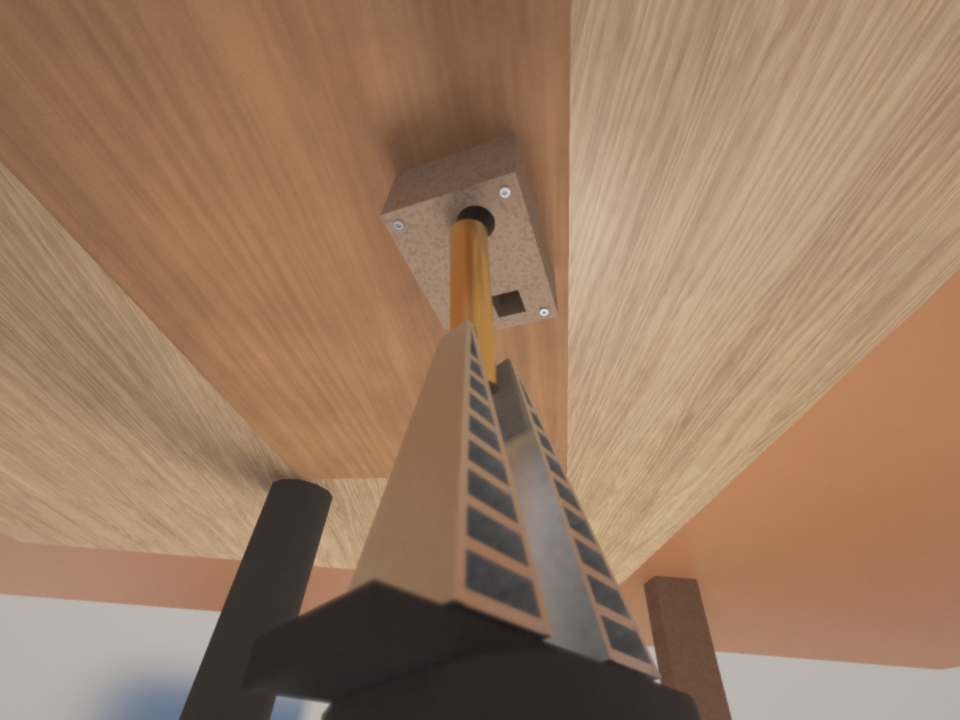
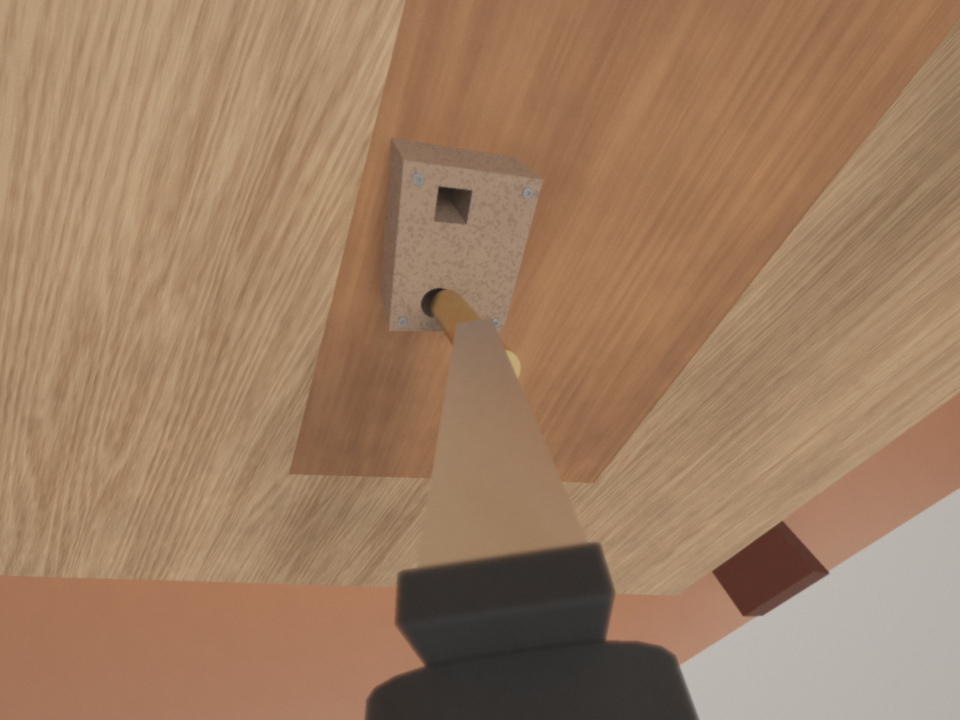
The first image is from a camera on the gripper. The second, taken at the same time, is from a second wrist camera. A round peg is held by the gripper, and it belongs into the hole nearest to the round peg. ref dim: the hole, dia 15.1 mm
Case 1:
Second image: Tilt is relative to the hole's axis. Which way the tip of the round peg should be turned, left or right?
It should be turned to the right.
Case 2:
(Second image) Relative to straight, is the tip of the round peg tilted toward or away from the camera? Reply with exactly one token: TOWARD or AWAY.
AWAY
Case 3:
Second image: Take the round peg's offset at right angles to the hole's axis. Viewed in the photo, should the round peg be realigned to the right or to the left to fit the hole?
Left
